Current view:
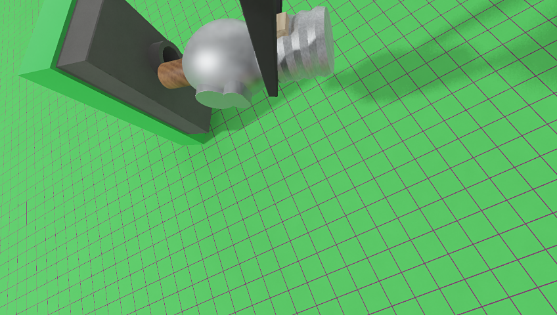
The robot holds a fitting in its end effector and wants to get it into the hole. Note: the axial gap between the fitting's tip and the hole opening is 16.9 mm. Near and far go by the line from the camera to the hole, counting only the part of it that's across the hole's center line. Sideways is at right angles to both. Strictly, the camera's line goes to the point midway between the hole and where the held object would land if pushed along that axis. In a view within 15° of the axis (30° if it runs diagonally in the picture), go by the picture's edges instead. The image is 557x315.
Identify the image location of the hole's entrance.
[172, 59]
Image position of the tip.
[167, 76]
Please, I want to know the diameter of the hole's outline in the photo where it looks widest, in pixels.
27
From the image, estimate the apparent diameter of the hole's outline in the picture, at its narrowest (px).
15
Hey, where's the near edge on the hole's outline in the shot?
[164, 60]
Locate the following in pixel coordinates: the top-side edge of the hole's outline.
[168, 46]
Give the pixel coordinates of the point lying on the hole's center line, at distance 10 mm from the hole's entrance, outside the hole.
[184, 57]
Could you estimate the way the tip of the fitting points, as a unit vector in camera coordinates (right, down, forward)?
[-0.93, 0.04, 0.37]
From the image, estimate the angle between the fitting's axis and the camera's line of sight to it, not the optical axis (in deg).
47
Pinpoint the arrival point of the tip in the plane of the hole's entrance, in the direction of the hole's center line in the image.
[144, 80]
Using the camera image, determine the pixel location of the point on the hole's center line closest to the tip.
[192, 55]
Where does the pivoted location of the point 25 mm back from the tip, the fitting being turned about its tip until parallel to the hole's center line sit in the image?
[204, 70]
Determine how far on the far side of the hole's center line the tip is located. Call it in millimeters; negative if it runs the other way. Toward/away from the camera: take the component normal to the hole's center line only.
-30
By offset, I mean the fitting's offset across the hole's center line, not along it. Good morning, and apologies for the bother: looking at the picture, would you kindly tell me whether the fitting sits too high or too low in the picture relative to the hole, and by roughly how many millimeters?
Too low, by 9 mm
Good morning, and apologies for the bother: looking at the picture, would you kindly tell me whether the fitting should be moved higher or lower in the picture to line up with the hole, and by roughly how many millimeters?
Higher, by 9 mm
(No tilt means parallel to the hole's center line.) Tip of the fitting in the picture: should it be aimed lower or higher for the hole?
higher
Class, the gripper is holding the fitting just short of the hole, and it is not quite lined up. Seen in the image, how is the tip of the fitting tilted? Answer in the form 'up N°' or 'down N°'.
down 2°
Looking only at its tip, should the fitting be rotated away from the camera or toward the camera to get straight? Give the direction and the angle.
Toward the camera, 3°
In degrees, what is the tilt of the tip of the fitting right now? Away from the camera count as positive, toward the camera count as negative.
+3°
